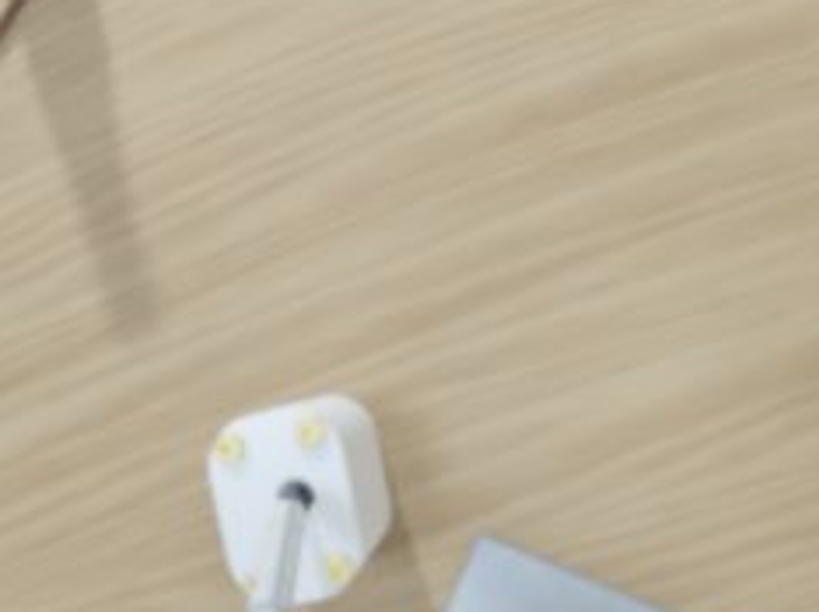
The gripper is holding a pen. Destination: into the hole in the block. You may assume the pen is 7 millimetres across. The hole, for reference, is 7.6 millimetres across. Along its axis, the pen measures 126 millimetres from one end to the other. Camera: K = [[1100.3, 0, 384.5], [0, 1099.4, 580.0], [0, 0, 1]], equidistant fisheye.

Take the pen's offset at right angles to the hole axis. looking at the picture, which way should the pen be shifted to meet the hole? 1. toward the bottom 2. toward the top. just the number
1
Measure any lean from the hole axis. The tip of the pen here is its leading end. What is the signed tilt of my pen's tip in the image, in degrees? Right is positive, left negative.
-6°
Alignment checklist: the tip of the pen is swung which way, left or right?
left
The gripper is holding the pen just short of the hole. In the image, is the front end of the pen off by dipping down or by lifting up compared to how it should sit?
up
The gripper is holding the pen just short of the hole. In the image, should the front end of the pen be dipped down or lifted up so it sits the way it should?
down
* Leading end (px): (294, 481)
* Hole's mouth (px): (295, 499)
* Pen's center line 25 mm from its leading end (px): (284, 535)
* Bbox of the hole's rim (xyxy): [277, 480, 313, 517]
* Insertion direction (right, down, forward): [0.12, -0.21, 0.97]
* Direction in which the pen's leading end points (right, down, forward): [0.00, -0.48, 0.88]
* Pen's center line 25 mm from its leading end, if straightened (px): (266, 498)
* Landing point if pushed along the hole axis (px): (294, 481)
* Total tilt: 18 deg
